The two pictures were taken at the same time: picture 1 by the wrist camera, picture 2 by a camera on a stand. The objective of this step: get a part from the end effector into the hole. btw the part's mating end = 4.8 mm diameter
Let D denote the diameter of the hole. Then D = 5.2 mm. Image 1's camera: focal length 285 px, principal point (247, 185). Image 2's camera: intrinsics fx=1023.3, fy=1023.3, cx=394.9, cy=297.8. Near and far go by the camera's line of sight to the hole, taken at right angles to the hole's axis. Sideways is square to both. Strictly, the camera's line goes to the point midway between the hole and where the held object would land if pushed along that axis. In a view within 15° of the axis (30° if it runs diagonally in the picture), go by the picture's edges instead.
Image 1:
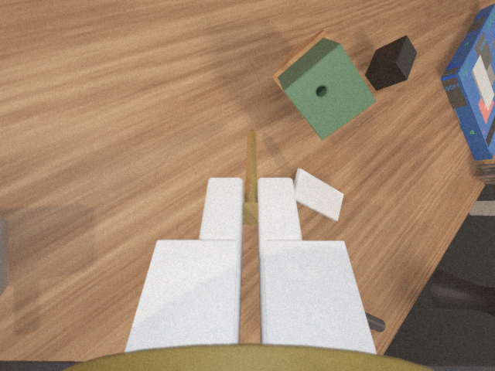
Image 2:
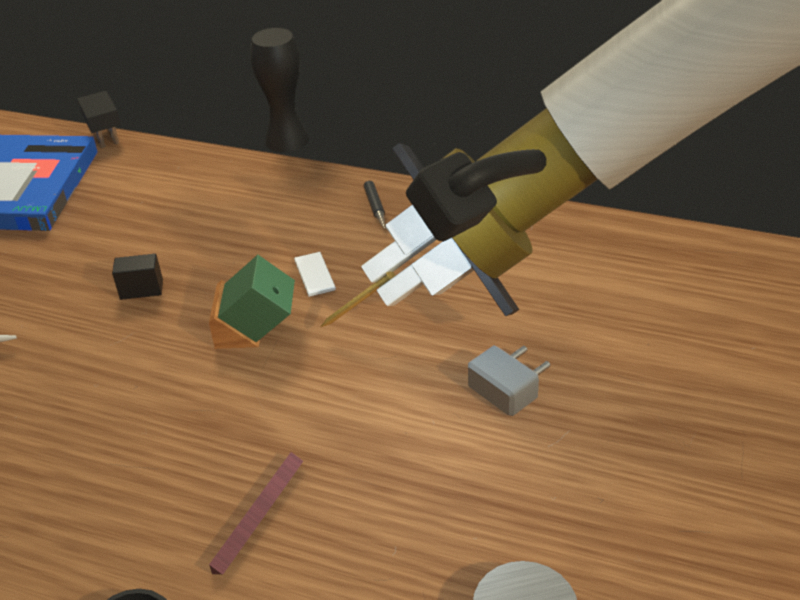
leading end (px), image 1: (252, 129)
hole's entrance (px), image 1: (321, 92)
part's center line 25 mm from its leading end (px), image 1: (251, 156)
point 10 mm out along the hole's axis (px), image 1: (326, 97)
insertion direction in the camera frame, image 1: [0.01, -0.52, 0.85]
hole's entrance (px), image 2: (276, 289)
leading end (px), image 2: (320, 326)
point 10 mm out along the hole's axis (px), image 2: (286, 281)
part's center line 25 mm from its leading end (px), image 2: (349, 305)
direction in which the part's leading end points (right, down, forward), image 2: [-0.76, 0.55, 0.34]
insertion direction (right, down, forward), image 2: [-0.70, 0.54, 0.47]
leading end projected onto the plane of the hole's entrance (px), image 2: (319, 328)
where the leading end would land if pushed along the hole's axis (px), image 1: (252, 128)
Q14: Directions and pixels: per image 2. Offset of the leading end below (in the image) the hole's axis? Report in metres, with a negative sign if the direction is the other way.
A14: 0.0364
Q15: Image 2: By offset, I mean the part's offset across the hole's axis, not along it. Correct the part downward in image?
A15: No
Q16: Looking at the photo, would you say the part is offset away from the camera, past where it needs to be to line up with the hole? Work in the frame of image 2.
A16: Yes
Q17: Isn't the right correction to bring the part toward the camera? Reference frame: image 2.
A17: Yes
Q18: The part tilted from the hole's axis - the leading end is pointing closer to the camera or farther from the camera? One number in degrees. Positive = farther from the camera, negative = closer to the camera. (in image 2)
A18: -8
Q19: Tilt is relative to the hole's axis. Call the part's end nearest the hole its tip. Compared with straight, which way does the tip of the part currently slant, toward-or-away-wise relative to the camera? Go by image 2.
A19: Toward the camera
